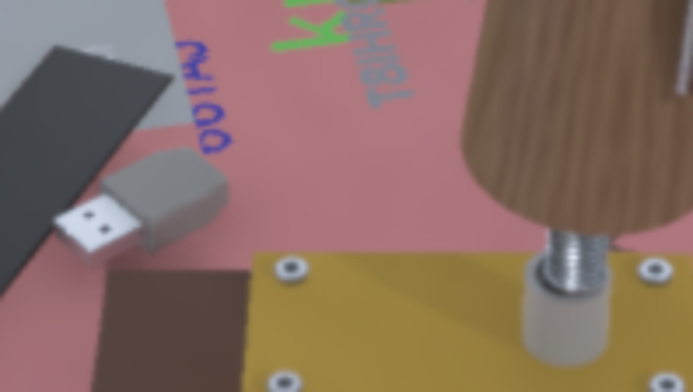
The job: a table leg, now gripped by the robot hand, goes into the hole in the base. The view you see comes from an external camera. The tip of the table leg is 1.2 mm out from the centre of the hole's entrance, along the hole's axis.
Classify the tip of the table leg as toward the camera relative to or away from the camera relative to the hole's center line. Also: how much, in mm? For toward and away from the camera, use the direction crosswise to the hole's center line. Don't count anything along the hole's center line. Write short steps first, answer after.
Tip at [574, 272], hole at [567, 274]
Gap along the axis ≈ 1.2 mm
Pushed straight in, it lands at [573, 279]
Its miss has a component of 5.2 px toward the camera
Scale that way ≈ 5.14 px/mm
Offset = 5.2 / 5.14 = 1.0 mm
Answer: toward, 1.0 mm

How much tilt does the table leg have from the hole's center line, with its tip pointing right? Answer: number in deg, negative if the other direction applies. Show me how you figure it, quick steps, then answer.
Tip at [574, 272]
30 mm back along its center line: [596, 94]
If it were straight, that would be at [582, 88]
The difference has a component of 14.7 px right
At about 8.16 px/mm, that's 14.7 / 8.16 = 1.8 mm
Its back end leans asin(1.8 / 30) = 3° that way, so its tip points left
Answer: -3

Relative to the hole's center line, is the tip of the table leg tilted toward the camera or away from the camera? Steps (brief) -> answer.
If it were straight, the table leg would be seen about 49° from end-on
It's seen about 47° from end-on
Its back end leans 49 - 47 = 2° toward the camera, so its tip points away from the camera
Answer: away

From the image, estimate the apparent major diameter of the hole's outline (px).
67 px

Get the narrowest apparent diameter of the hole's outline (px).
44 px

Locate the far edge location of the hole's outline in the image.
[568, 252]

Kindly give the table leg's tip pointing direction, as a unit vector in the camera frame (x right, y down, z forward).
[-0.05, 0.80, 0.60]

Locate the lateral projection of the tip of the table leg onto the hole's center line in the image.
[568, 267]
